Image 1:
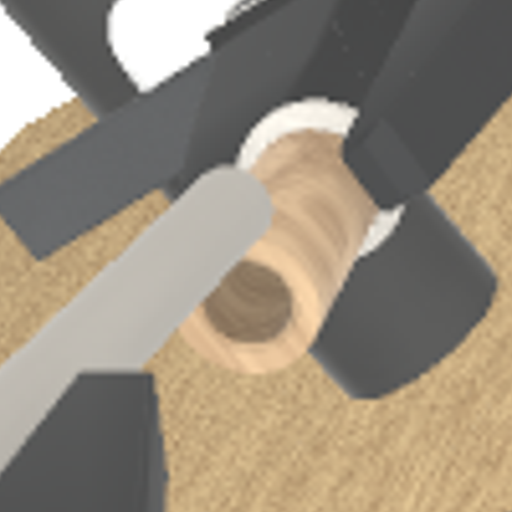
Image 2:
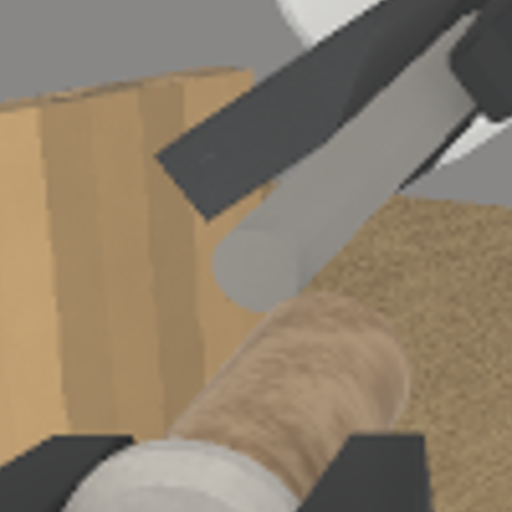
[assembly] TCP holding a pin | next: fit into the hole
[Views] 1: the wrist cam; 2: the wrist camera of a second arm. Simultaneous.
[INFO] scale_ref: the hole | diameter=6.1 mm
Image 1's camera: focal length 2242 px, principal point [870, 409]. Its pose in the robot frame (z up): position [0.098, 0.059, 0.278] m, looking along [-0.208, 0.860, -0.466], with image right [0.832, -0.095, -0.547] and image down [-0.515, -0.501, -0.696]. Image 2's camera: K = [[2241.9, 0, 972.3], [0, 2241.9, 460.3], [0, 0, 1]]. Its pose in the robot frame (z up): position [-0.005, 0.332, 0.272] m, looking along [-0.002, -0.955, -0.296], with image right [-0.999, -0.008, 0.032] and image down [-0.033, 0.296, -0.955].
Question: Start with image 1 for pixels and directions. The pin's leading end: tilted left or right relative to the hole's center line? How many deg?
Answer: Right, 6 deg

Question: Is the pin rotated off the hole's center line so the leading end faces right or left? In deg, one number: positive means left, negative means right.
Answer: -6

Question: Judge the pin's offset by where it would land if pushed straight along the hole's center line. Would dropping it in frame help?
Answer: Yes
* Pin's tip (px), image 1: [232, 205]
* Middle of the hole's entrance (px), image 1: [246, 305]
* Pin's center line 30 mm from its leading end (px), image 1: [52, 388]
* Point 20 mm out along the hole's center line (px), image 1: [170, 428]
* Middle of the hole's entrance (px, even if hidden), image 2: [330, 368]
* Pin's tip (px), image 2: [255, 271]
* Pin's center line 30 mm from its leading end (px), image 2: [413, 116]
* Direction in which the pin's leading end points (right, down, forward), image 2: [-0.10, 0.45, -0.89]
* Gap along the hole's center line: 0 mm
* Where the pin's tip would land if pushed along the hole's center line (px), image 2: [253, 273]
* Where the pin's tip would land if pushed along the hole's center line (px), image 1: [234, 203]
